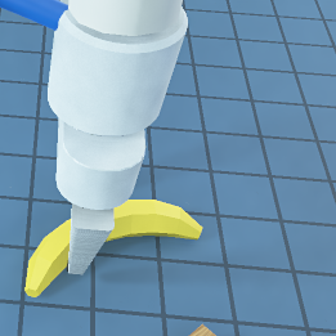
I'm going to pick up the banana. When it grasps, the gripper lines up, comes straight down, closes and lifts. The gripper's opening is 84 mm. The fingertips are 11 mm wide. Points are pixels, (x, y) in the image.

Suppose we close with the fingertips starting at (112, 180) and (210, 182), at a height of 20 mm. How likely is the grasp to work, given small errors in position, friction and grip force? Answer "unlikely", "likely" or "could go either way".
unlikely
